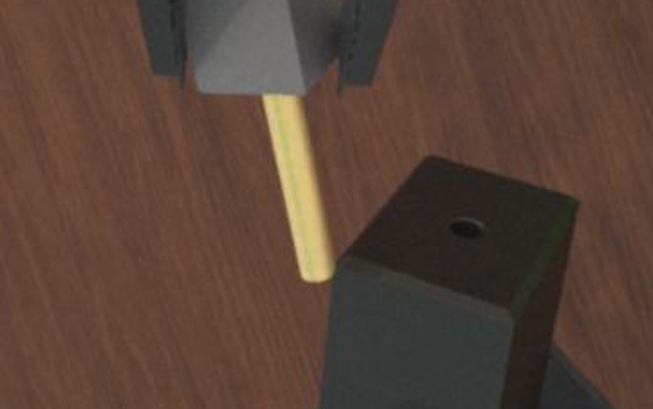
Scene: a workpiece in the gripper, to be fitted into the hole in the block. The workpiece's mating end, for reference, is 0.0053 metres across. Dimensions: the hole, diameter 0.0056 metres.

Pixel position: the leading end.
(318, 271)

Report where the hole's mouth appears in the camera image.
(466, 227)

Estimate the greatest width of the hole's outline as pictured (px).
33 px

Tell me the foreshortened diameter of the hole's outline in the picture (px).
17 px

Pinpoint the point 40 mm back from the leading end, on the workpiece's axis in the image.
(268, 30)

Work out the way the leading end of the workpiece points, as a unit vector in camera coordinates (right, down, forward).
[0.19, 0.91, 0.37]

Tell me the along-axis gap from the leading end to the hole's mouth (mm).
3.1 mm

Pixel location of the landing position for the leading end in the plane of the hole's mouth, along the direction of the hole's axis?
(316, 288)

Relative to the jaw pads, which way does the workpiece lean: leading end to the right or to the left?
right

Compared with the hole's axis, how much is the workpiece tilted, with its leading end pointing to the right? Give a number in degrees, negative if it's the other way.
+15

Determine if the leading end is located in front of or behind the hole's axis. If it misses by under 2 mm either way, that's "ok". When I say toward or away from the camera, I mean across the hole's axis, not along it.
in front

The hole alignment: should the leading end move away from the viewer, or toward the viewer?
away

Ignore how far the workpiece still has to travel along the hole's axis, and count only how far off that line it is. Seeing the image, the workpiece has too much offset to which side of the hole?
The left

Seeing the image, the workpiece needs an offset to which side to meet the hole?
The right
